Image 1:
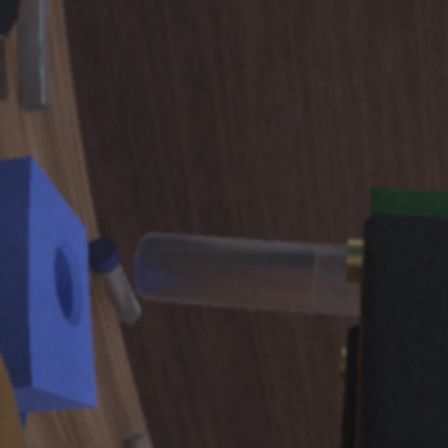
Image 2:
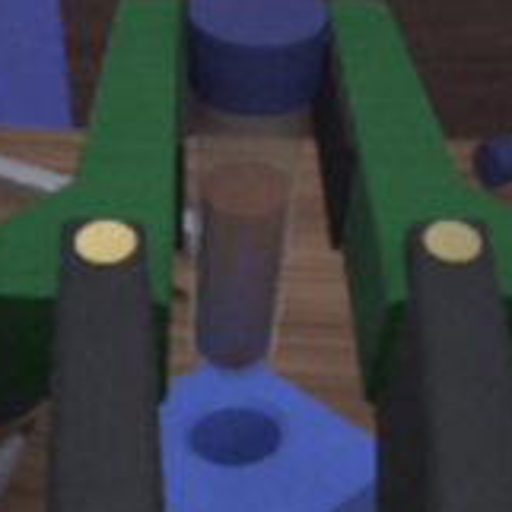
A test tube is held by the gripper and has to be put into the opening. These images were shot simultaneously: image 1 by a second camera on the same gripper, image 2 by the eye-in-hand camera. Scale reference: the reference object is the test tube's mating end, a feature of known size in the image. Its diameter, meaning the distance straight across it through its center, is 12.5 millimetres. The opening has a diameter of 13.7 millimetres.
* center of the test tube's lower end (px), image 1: (143, 265)
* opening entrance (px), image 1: (69, 282)
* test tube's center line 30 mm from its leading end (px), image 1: (302, 277)
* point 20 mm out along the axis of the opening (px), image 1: (171, 269)
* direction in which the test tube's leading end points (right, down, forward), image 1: [-1.00, -0.05, 0.05]
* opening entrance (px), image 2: (234, 429)
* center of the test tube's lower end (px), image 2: (231, 347)
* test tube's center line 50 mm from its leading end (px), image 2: (254, 70)
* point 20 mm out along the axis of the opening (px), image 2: (231, 327)
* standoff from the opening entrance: 14.4 mm
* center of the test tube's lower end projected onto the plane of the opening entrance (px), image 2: (233, 418)
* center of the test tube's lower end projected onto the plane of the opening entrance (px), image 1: (71, 274)
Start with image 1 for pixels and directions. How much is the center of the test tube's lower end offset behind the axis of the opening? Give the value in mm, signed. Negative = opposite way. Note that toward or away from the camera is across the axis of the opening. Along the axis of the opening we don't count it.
2.0
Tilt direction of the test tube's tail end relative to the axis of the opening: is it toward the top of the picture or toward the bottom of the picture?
down
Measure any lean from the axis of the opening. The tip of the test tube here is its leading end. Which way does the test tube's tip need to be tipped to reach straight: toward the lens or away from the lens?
Toward the lens, by 9.6°.
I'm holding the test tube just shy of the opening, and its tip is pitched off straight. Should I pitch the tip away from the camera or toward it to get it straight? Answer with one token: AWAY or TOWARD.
TOWARD
